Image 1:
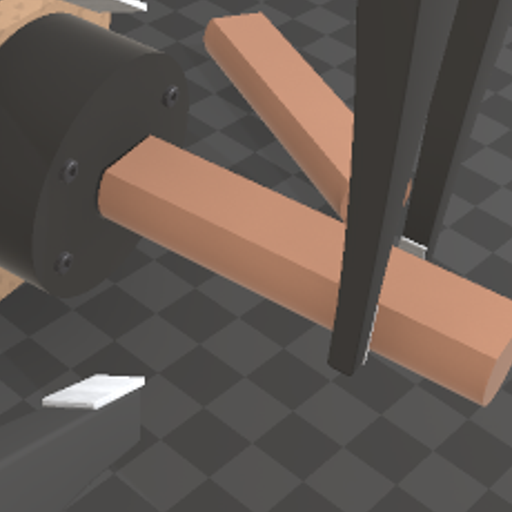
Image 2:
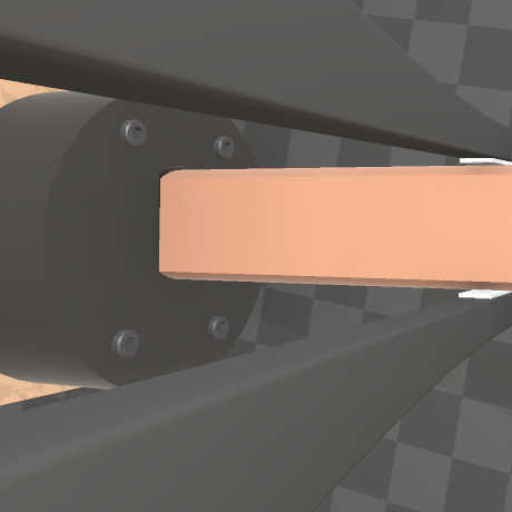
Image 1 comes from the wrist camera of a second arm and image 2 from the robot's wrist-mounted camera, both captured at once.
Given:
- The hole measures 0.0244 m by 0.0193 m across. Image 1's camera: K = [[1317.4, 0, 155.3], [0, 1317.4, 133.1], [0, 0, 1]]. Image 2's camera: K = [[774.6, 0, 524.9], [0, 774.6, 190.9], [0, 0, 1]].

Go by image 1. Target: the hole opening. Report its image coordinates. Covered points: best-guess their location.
(123, 174)
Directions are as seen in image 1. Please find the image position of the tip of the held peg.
(126, 174)
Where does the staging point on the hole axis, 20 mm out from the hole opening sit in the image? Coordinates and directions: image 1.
(190, 207)
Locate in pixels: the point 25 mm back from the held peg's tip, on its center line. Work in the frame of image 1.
(211, 215)
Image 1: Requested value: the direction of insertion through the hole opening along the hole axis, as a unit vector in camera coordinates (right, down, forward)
[-0.82, -0.38, 0.42]
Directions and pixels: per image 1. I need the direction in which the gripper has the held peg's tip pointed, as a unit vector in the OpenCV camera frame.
[-0.82, -0.38, 0.42]
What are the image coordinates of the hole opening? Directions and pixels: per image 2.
(181, 221)
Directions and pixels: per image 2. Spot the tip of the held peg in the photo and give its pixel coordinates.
(182, 224)
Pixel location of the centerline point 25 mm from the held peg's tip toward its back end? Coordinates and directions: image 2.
(281, 225)
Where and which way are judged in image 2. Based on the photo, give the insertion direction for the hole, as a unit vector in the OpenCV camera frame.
[-0.96, 0.00, 0.29]
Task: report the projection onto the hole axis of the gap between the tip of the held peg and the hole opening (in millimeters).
1.4
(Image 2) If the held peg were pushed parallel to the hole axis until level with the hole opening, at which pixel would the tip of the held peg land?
(177, 224)
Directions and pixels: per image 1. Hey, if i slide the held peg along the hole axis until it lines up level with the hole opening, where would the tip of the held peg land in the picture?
(122, 172)
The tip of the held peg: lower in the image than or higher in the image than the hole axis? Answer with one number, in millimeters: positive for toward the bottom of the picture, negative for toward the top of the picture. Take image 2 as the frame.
+0.7
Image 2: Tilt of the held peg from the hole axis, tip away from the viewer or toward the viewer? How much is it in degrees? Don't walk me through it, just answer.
0 degrees
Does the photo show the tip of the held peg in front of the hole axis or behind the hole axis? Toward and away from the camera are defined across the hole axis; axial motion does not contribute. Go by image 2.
In front
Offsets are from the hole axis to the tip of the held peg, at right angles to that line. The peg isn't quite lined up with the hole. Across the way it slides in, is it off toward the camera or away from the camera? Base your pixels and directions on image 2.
toward
